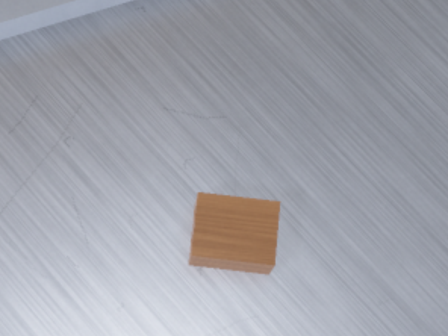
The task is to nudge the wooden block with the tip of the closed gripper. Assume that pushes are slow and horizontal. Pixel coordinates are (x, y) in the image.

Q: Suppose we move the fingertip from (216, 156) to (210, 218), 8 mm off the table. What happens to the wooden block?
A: It slides, and turns counterclockwise by about 40° (seen from above).
